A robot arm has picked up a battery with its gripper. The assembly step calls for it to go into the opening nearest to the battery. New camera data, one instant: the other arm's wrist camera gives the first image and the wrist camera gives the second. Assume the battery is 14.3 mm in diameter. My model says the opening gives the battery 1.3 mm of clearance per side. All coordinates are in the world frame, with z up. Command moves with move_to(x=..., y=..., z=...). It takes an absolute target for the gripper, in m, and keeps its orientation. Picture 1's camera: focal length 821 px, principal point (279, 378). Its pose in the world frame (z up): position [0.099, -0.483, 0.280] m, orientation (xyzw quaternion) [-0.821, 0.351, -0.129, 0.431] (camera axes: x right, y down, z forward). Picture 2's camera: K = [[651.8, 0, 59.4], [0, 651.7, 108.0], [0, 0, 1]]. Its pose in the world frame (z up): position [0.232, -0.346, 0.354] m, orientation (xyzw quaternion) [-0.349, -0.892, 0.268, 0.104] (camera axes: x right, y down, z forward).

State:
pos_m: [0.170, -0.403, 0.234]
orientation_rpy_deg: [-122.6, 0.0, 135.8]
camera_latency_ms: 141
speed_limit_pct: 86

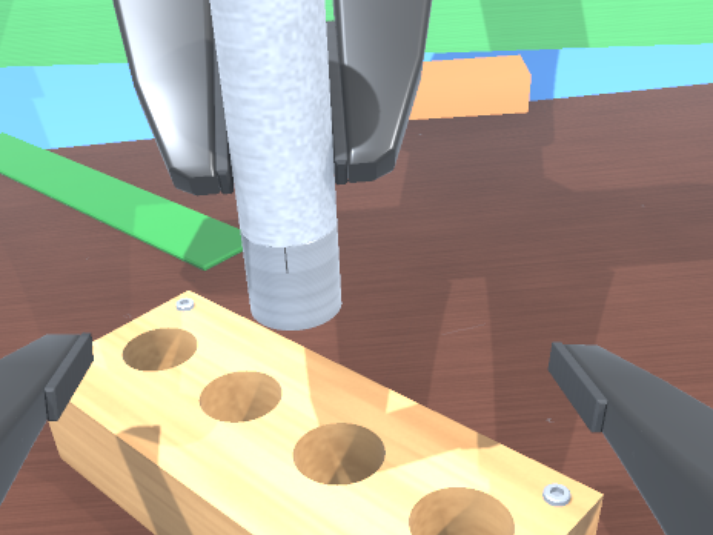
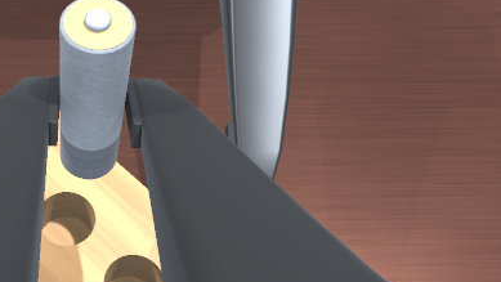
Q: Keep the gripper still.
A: move_to(x=0.170, y=-0.403, z=0.234)

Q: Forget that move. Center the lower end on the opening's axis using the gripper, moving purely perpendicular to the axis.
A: move_to(x=0.175, y=-0.405, z=0.234)
